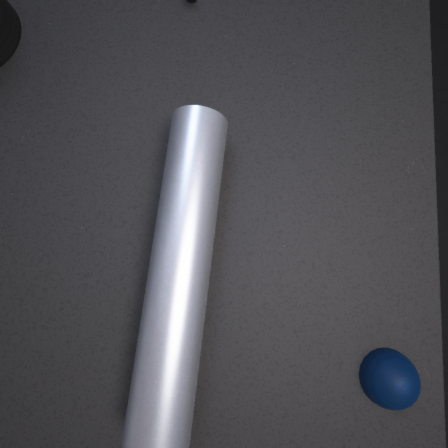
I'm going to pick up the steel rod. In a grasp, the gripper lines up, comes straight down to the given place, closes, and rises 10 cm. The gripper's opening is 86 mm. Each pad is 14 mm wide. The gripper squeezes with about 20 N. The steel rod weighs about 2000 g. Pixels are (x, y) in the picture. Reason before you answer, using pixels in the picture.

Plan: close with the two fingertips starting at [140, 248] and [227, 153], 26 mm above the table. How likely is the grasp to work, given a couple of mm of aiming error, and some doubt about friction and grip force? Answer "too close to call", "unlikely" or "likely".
Way in: a finger hits the steel rod at [220, 145].
Answer: unlikely
